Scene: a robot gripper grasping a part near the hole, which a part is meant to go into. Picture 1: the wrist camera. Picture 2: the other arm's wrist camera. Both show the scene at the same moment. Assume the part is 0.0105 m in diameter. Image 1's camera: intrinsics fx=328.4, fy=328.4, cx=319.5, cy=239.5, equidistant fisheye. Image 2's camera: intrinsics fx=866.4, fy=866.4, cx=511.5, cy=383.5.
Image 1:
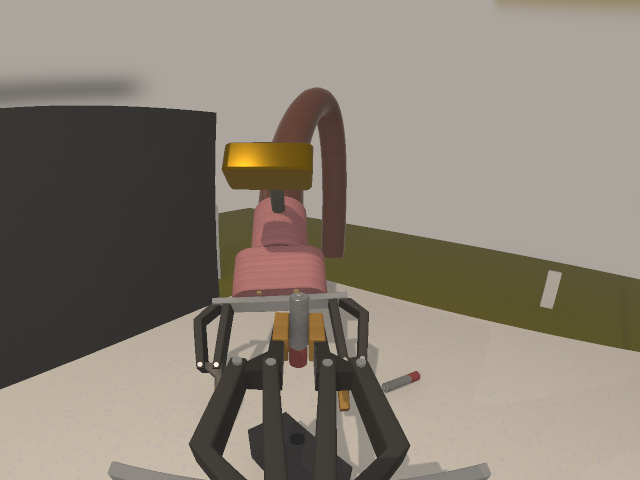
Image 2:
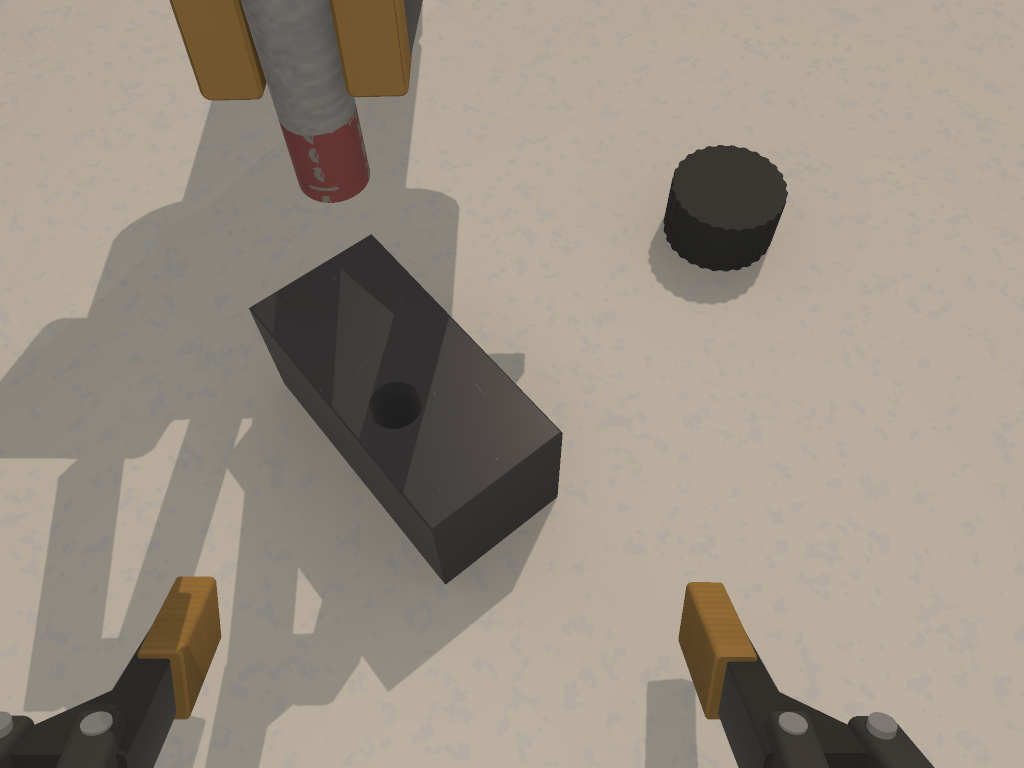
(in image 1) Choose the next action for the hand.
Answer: It's lined up and straight, so push it straight in.

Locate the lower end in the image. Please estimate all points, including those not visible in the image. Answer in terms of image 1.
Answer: (298, 363)

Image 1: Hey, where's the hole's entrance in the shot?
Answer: (297, 438)

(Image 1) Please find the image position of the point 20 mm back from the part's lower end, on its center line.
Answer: (298, 334)

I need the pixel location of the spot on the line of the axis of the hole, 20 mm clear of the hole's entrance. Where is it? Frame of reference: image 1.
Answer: (297, 420)

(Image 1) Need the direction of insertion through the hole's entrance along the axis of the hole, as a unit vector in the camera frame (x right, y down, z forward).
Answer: [-0.04, 0.97, 0.25]

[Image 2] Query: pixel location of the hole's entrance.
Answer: (395, 405)

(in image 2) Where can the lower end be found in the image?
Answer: (334, 177)

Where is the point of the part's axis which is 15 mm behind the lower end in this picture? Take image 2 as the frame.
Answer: (313, 96)

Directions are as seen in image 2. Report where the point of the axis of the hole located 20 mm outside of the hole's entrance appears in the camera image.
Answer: (382, 355)

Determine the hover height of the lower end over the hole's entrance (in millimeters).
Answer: 68.9

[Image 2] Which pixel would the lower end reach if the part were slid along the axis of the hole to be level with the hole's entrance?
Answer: (395, 405)

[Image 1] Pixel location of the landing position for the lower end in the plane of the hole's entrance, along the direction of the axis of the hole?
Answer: (297, 438)
